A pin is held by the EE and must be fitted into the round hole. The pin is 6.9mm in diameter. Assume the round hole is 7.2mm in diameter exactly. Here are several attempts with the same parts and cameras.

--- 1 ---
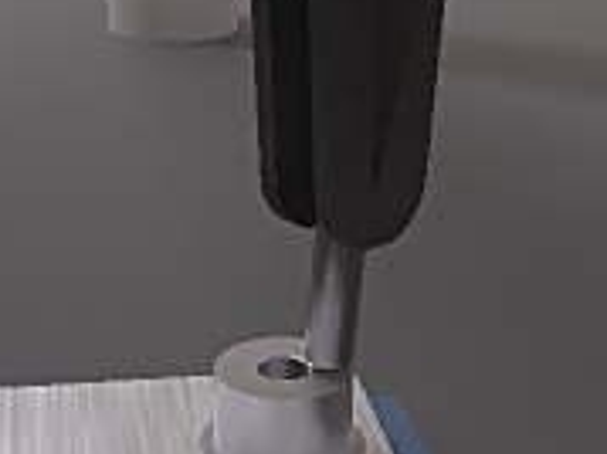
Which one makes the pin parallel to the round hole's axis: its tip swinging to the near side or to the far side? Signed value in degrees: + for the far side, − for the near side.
-4

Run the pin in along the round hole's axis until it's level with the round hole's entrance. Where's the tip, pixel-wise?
[327, 366]

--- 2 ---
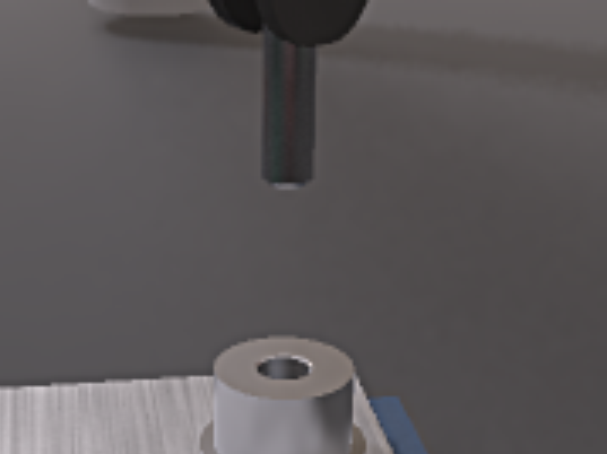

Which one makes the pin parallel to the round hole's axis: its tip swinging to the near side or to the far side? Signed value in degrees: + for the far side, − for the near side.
0

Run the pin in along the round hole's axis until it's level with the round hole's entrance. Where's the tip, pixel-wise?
[284, 367]

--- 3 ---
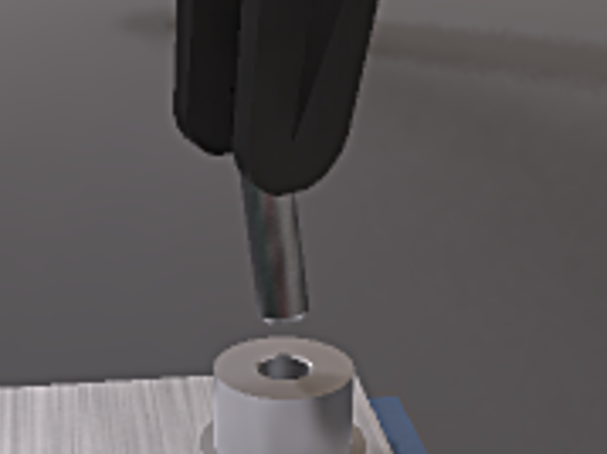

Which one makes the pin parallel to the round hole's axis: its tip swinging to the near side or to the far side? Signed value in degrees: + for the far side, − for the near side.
9

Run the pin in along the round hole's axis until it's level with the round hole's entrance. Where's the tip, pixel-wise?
[283, 373]

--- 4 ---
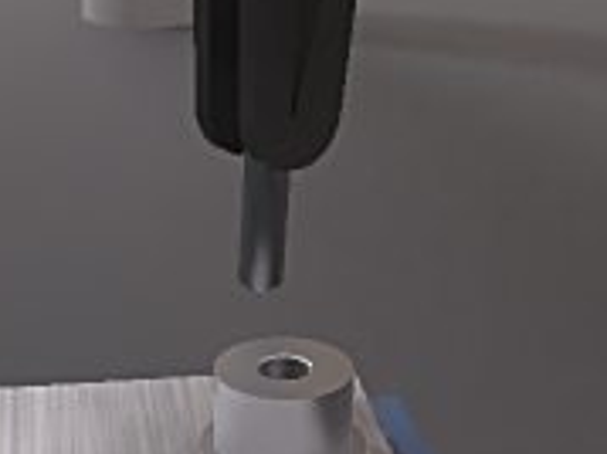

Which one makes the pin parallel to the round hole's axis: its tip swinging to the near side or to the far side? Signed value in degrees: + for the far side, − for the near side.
2

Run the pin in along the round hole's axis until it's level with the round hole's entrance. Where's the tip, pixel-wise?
[259, 301]
